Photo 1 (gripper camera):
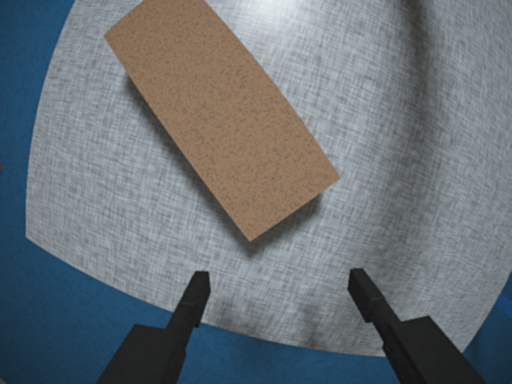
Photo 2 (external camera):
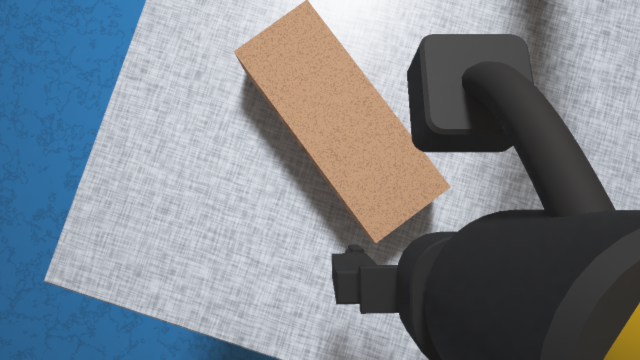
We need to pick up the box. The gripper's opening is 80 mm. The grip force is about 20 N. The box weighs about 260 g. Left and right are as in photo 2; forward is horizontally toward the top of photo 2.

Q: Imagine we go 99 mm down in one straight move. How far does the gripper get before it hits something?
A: All the way
